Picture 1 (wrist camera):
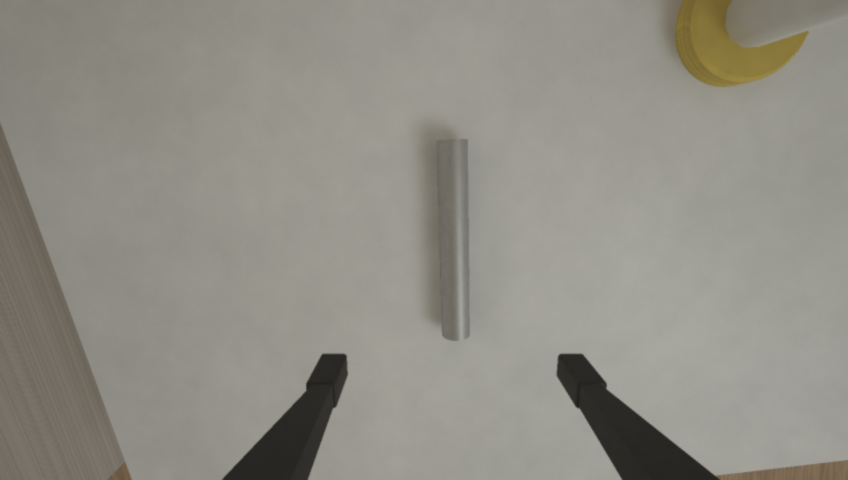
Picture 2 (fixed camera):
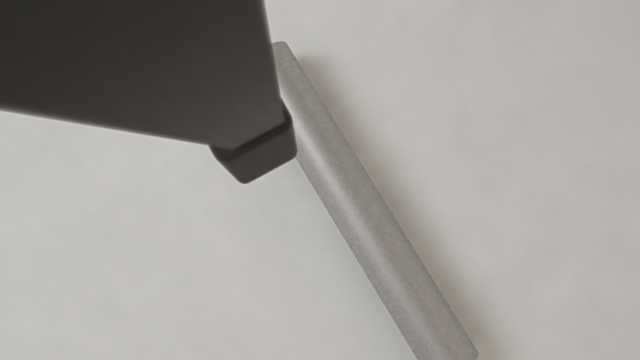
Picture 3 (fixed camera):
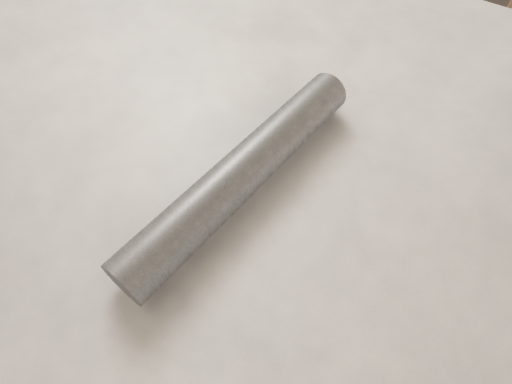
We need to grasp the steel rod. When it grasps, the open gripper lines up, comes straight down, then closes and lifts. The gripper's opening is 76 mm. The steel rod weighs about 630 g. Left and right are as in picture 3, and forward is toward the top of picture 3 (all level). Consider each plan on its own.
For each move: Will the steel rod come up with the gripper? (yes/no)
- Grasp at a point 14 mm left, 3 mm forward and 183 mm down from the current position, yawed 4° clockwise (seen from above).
yes
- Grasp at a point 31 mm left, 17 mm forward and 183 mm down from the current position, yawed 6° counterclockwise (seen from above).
yes
